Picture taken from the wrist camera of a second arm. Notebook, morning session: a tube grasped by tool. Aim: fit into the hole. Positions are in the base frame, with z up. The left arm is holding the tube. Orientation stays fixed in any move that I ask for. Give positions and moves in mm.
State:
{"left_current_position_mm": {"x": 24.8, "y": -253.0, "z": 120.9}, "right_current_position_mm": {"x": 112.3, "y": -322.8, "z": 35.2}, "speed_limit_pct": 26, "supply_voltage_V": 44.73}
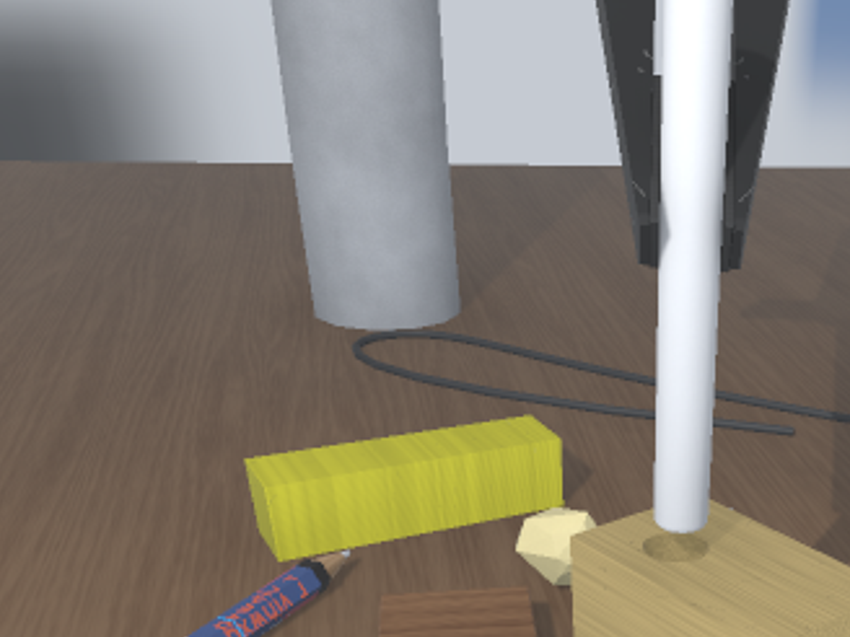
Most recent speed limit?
26%
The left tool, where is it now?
{"x": 24.8, "y": -253.0, "z": 120.9}
